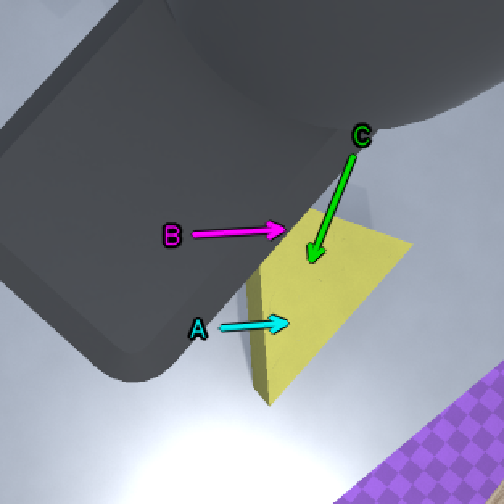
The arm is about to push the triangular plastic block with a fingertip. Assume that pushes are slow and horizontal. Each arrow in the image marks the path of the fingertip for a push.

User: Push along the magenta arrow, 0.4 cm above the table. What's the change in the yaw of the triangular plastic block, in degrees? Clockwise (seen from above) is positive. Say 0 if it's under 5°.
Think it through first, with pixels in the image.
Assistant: The push goes from (194, 234) to (282, 229).
In the image, it goes mostly right.
The center of mass is at (300, 278). Projected to the push's height, it's at (292, 277).
The push's line passes above the center of mass.
Pushing right, above the center of mass, turns it clockwise.
Answer: 29
